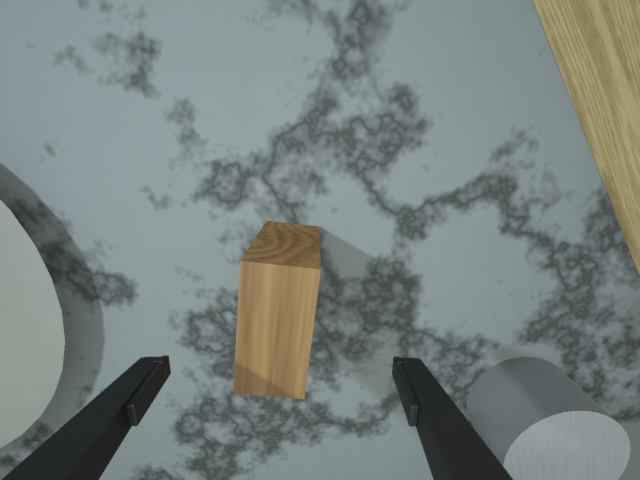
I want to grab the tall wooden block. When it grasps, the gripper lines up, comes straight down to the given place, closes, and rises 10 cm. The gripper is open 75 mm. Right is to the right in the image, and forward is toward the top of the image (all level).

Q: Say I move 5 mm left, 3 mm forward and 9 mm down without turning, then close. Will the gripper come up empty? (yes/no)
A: yes

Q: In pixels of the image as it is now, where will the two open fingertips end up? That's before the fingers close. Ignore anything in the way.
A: (166, 341) and (374, 342)

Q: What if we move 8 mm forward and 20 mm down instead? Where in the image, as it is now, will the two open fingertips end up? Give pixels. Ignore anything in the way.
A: (189, 314) and (382, 315)

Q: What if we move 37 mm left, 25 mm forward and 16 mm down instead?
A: (77, 277) and (286, 279)

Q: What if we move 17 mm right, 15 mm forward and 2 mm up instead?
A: (214, 326) and (447, 327)

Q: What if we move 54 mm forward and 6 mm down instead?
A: (156, 200) and (398, 203)

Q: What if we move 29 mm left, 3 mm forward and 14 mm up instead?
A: (51, 385) and (307, 386)

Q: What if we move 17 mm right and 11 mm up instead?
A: (210, 386) and (454, 386)

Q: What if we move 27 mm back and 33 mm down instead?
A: (208, 368) and (372, 369)

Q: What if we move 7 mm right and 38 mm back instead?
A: (201, 451) and (404, 451)
